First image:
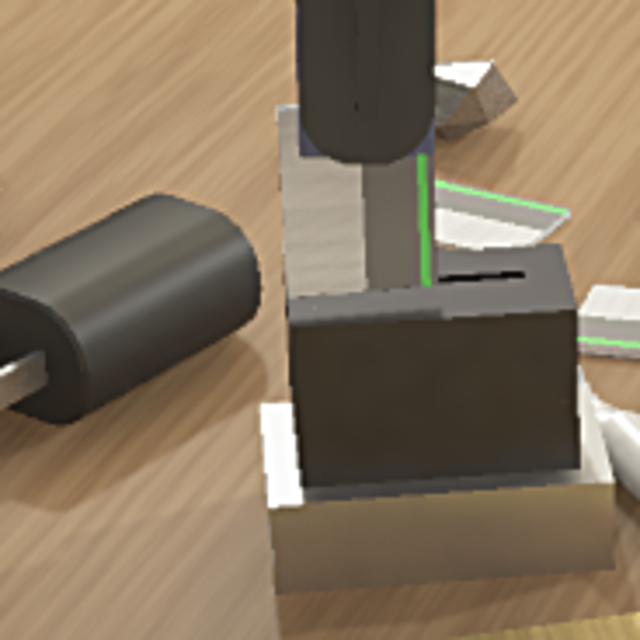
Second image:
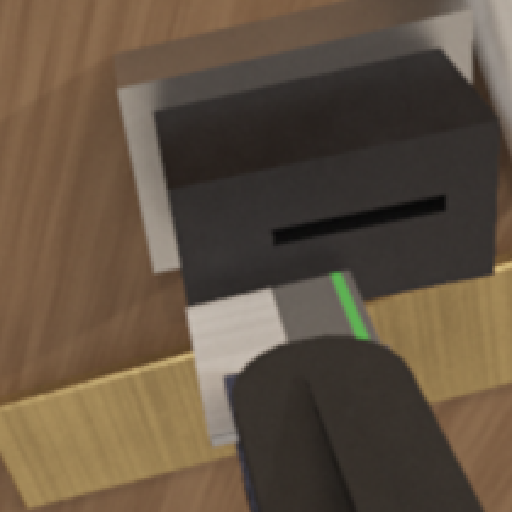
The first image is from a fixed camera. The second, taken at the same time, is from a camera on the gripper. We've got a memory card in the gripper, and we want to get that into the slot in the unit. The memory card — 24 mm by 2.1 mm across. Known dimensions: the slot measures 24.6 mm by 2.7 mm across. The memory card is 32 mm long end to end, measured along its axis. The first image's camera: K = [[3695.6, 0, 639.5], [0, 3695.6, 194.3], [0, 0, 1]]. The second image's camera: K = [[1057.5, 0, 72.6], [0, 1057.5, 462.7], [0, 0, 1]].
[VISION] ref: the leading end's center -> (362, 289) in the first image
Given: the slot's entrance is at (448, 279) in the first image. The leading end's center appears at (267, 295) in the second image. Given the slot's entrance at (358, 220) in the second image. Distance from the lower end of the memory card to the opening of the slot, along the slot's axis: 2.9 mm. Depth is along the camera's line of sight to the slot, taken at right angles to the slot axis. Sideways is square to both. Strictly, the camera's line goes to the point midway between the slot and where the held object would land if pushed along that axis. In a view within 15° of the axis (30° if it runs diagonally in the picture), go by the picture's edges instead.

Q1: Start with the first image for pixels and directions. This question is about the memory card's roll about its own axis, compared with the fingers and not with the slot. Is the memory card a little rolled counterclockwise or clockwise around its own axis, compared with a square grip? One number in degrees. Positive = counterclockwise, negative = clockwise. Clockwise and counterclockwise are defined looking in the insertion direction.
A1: 4
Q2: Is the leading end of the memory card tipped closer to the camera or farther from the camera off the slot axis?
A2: closer
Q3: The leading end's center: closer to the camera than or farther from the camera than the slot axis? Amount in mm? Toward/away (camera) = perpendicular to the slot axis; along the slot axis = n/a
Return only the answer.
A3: closer, 8.4 mm
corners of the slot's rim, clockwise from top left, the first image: (371, 280), (523, 270), (525, 278), (372, 287)
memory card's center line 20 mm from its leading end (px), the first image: (357, 172)
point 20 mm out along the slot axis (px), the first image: (445, 166)
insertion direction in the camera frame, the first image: [0.01, 0.91, 0.42]
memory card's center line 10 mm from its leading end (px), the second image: (278, 329)
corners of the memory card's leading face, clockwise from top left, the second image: (186, 308), (348, 269), (350, 282), (189, 319)
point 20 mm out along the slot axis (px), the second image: (392, 292)
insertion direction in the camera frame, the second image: [-0.01, -0.64, 0.77]
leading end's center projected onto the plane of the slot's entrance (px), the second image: (264, 285)
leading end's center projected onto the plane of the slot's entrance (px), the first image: (363, 305)
